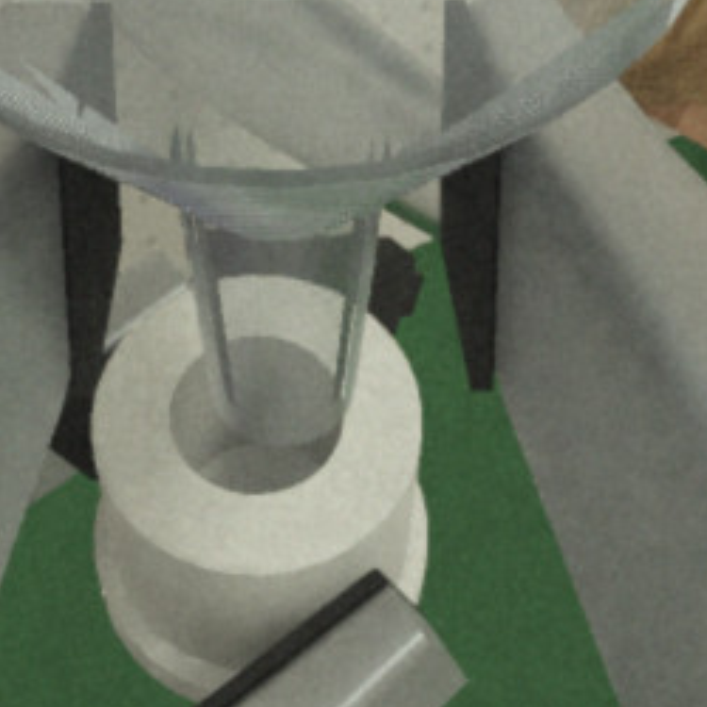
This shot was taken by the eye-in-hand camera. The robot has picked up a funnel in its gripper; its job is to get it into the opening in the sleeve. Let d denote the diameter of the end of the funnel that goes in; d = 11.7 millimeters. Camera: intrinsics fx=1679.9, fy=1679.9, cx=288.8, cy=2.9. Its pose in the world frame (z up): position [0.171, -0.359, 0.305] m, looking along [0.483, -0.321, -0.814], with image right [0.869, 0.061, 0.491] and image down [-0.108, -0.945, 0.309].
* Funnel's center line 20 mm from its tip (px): (280, 196)
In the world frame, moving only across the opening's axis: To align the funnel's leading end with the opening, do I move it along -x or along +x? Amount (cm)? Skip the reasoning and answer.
0.1 cm +x
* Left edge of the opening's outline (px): (169, 415)
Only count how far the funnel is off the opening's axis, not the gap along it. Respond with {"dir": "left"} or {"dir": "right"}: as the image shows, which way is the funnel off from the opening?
{"dir": "right"}
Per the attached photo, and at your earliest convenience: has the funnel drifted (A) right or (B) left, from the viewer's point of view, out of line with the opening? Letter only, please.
A
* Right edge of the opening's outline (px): (344, 409)
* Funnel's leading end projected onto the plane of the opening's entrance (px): (284, 484)
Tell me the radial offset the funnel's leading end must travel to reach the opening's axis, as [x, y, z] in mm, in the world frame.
[0.5, 2.6, -5.3]
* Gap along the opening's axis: 1.5 cm
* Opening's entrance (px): (256, 412)
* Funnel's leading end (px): (282, 379)
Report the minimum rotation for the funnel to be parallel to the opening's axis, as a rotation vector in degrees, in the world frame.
[0, 0, 0]
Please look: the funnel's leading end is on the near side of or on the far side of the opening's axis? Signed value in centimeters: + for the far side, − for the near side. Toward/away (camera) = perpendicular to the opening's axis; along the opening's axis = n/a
-0.6
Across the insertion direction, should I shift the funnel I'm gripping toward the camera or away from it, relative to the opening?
I should shift it away from the camera.
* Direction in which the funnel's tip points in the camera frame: [0.00, 0.67, 0.74]
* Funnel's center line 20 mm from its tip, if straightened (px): (280, 196)
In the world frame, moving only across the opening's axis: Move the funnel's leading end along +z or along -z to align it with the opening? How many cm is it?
0.5 cm -z
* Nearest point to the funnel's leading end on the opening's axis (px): (252, 303)
